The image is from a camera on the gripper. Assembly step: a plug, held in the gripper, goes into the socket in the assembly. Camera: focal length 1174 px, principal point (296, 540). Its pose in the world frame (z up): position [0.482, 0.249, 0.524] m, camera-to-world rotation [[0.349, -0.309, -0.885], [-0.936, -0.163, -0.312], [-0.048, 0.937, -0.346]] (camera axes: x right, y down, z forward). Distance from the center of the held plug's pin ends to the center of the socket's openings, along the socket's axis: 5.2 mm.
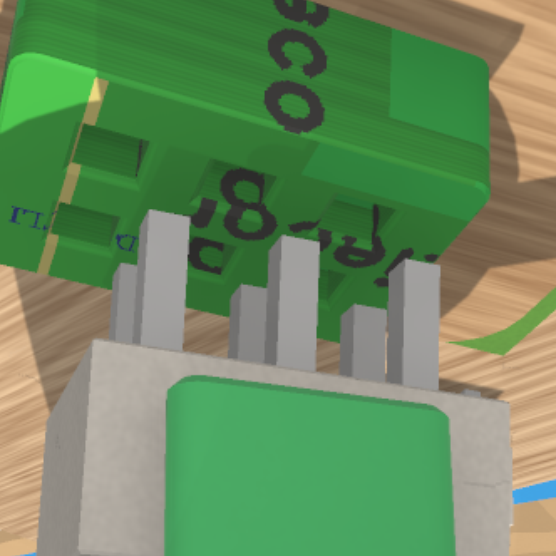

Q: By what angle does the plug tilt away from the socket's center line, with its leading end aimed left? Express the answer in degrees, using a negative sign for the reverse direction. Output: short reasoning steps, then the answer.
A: Leading end at (272, 271)
10 mm back along its center line: (268, 371)
If it were straight, that would be at (266, 364)
The difference has a component of 2.6 px right
At about 10.76 px/mm, that's 2.6 / 10.76 = 0.2 mm
Its tail end leans asin(0.2 / 10) = 1° that way, so its leading end points left
Answer: 1
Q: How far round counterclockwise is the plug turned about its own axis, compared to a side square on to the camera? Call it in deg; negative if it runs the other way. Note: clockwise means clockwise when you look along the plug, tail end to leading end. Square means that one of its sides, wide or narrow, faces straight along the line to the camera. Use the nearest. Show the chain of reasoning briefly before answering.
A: Across its leading end, its midline runs from (129, 245) to (404, 295)
Square to the camera, that would run from (127, 263) to (416, 278)
So it's rolled about 18° clockwise
Answer: -18
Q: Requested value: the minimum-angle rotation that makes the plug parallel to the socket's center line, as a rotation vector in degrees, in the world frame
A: [-4, 9, 0]
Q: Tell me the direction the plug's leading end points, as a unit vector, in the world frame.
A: [0.15, 0.07, -0.99]
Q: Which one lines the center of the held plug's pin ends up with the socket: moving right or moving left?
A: left
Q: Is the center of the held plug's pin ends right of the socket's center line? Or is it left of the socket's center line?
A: right
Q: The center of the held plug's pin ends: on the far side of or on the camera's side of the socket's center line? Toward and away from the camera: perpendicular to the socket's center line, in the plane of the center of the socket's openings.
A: camera's side
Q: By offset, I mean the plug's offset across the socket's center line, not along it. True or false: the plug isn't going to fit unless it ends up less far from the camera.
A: False
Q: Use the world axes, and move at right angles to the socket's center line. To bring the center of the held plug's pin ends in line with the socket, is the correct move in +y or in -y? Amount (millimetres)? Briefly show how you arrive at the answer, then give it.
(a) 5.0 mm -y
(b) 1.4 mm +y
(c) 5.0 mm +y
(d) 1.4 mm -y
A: Move right ≈ -5.5 mm, along [0.27, -0.96, 0.00]
Move away from the camera ≈ 1.2 mm, along [-0.96, -0.27, 0.00]
y: -5.5 × -0.96 + 1.2 × -0.27 = 5.0 mm
Answer: c
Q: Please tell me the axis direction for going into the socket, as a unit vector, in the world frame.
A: [0.00, 0.00, -1.00]
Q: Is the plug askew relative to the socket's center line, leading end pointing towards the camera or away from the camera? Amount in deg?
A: 10° towards
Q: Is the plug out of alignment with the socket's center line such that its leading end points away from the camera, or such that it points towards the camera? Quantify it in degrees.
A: 10° towards
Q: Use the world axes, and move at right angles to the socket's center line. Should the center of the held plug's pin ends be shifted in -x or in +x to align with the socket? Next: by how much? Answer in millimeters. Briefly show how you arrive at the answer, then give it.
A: Move right ≈ -5.5 mm, along [0.27, -0.96, 0.00]
Move away from the camera ≈ 1.2 mm, along [-0.96, -0.27, 0.00]
x: -5.5 × 0.27 + 1.2 × -0.96 = -2.6 mm
Answer: 2.6 mm -x
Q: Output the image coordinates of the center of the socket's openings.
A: (218, 227)
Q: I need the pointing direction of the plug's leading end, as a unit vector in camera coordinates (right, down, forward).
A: [0.04, -0.98, 0.18]
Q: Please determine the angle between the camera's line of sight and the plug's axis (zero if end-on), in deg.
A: 67
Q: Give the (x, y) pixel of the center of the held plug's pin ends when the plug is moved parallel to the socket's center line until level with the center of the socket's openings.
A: (275, 225)
